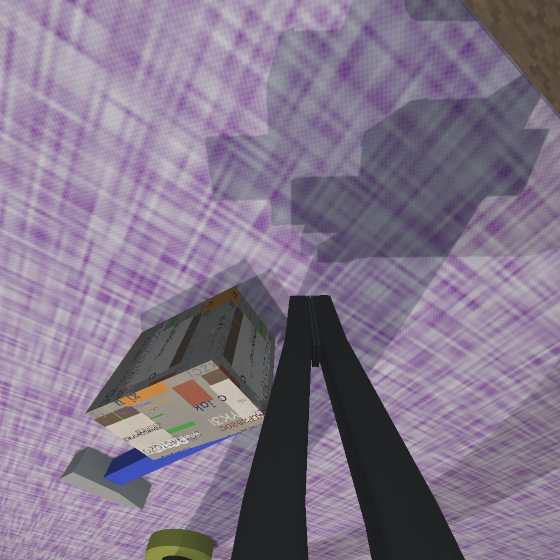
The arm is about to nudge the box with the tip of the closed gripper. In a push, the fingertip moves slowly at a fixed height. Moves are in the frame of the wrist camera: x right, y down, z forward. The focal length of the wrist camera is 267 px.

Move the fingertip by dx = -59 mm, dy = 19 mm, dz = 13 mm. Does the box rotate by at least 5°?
Yes

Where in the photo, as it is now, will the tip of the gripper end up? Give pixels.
(189, 341)

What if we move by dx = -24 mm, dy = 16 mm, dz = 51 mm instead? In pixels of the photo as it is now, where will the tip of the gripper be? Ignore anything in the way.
(264, 322)

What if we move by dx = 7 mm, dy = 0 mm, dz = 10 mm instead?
(321, 303)

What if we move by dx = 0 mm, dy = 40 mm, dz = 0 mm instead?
(309, 391)

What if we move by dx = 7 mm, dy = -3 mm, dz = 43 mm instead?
(314, 294)

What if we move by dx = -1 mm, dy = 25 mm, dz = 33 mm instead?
(302, 343)
